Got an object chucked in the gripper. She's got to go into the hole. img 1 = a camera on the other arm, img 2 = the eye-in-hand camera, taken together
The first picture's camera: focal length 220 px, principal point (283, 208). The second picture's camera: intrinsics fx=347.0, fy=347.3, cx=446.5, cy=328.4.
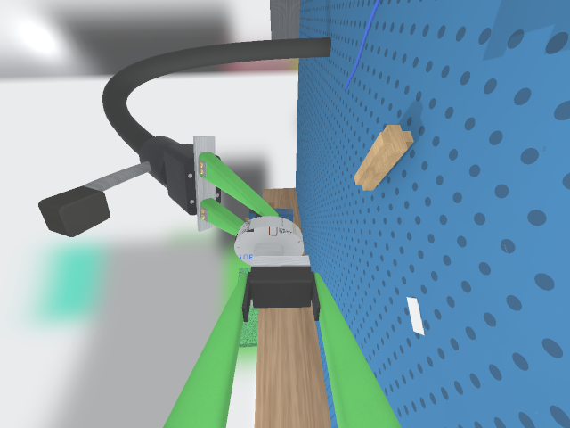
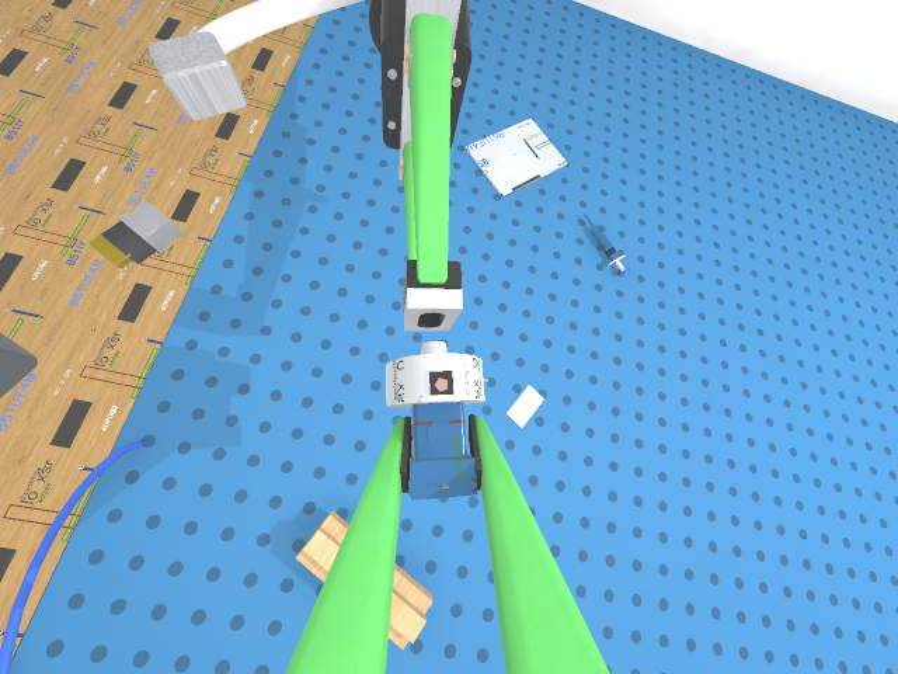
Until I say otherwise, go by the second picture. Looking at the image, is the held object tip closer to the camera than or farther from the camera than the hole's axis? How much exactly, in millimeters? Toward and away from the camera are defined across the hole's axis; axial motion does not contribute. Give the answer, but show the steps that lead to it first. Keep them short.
The second picture: leading end at (432, 346), hole at (430, 320)
The first picture: leading end at (268, 255), hole at (280, 269)
Let g be the gap along the axis, d the offset away from the second picture's camera, and s the offset to the right in the second picture
s ≈ 0.8 mm
In the second picture it looks 12.1 mm out along the axis: 0.96 g + 0.28 d = 12.1
In the first picture it looks -9.7 mm across the axis (right is positive): 0.99 d - 0.12 s = -9.7
Solving: g = 15.4 mm, d = -9.7 mm
Answer: 9.7 mm closer

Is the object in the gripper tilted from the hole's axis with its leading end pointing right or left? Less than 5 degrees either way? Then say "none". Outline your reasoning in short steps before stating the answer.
Leading end at (432, 346)
50 mm back along its center line: (437, 461)
If it were straight, that would be at (436, 461)
The difference has a component of 1.7 px right
At about 2.34 px/mm, that's 1.7 / 2.34 = 0.7 mm
Its tail end leans asin(0.7 / 50) = 1° that way, so its leading end points left
Answer: none

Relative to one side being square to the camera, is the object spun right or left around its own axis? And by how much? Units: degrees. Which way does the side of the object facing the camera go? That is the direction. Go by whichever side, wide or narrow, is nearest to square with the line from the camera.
5 degrees right

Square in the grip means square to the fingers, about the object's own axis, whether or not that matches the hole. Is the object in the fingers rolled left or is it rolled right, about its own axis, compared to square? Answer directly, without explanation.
Right
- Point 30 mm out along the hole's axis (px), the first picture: (280, 244)
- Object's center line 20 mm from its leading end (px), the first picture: (269, 240)
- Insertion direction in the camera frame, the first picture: [0.02, 0.46, -0.89]
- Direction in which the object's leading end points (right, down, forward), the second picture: [-0.05, -0.97, 0.25]
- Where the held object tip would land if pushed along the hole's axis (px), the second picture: (432, 315)
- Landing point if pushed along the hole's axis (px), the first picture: (267, 268)
